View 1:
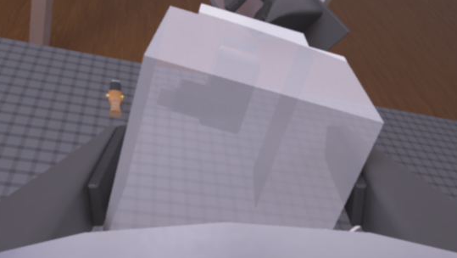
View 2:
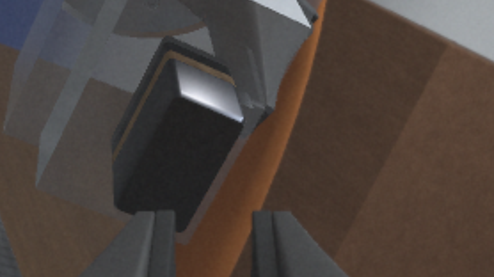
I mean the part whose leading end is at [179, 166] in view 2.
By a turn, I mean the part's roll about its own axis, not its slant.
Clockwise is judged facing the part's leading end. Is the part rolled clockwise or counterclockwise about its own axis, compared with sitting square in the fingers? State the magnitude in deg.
16.4° counterclockwise

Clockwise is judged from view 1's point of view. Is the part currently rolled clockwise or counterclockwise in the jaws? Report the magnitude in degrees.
16.4° clockwise

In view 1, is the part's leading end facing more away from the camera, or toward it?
away

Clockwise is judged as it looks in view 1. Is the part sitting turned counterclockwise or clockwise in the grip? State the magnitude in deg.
16.4° clockwise

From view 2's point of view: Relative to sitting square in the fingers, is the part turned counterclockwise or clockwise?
counterclockwise
